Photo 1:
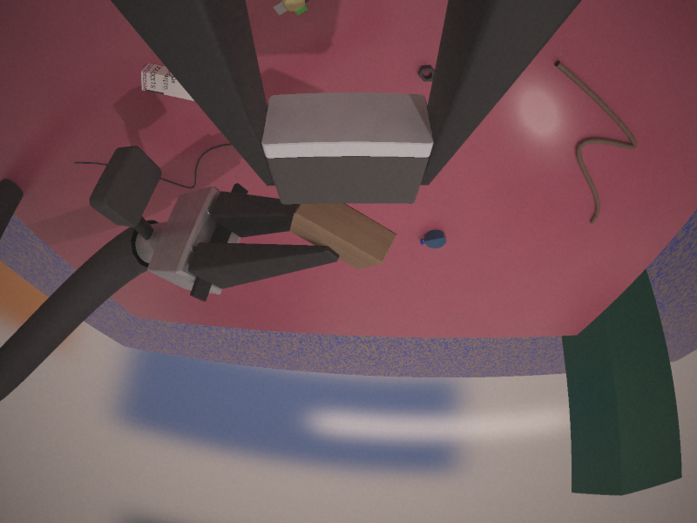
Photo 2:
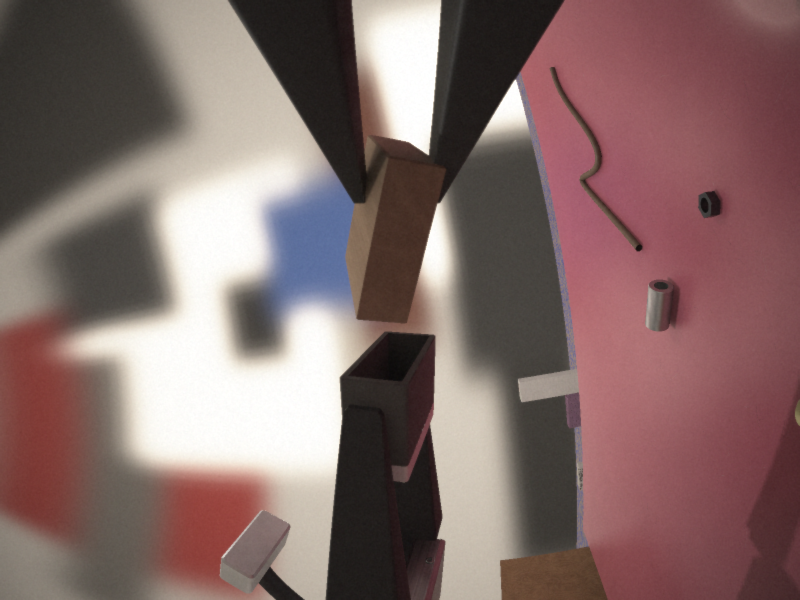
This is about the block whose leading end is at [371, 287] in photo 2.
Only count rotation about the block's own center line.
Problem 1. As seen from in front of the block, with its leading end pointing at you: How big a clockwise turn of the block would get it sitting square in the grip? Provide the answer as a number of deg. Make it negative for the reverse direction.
-11
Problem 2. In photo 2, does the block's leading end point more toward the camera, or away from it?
Away
